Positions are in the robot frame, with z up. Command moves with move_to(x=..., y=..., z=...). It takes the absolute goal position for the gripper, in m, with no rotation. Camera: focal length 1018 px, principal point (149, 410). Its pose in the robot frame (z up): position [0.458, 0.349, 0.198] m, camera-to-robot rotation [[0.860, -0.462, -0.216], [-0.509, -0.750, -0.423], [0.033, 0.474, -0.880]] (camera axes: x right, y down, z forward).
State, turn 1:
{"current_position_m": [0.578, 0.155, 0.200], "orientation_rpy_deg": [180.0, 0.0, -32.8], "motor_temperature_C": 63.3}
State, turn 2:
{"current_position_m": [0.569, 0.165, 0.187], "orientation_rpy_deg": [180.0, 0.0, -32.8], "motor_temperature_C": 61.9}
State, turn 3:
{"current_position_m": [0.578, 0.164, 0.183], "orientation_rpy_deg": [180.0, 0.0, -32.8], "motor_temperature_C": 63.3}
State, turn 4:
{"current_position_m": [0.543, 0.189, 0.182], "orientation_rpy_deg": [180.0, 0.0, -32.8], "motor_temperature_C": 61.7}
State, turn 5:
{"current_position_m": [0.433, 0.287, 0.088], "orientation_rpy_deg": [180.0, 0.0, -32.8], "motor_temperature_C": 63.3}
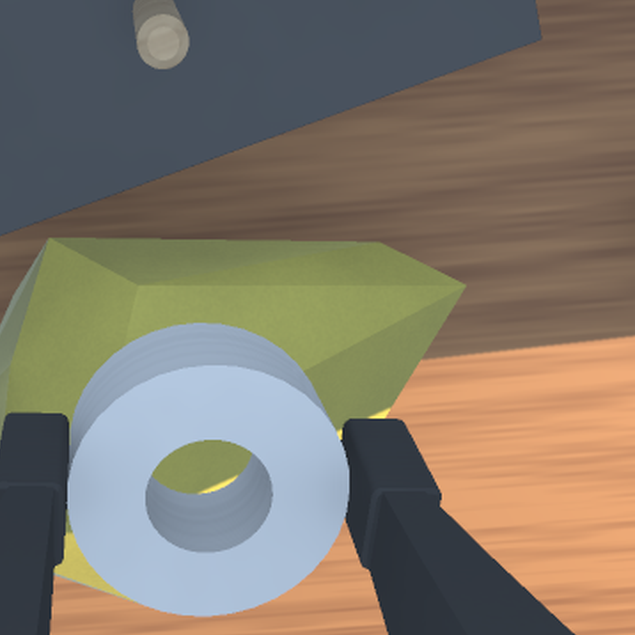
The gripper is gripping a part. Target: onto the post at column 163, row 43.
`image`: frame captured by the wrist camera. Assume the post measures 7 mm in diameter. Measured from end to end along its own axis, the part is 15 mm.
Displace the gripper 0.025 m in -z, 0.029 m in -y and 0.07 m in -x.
move_to(x=0.363, y=0.258, z=0.063)
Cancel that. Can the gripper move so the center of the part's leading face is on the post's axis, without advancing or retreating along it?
move_to(x=0.454, y=0.329, z=0.088)
